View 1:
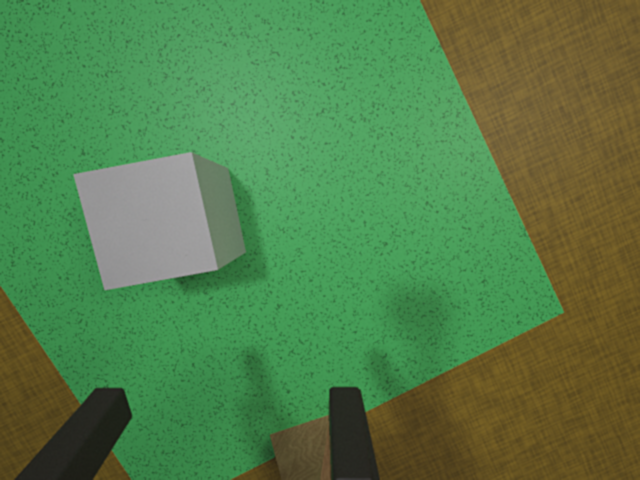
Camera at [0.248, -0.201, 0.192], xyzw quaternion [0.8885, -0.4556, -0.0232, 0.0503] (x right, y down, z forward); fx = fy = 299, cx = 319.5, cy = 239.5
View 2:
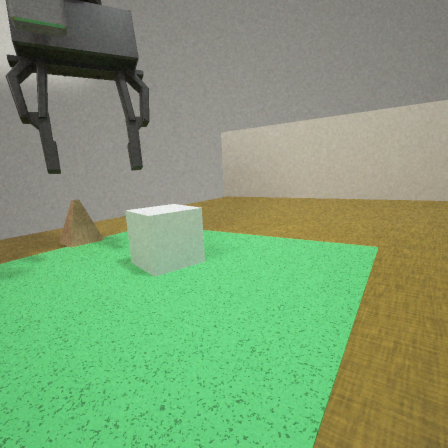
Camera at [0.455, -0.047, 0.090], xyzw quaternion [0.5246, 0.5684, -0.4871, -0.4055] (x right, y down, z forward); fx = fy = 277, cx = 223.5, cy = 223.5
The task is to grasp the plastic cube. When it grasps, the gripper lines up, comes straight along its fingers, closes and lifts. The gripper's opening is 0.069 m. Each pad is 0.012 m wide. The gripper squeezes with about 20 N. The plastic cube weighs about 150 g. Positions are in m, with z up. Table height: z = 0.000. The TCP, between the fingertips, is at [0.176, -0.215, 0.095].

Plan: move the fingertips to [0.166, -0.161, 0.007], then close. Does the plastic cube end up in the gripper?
No
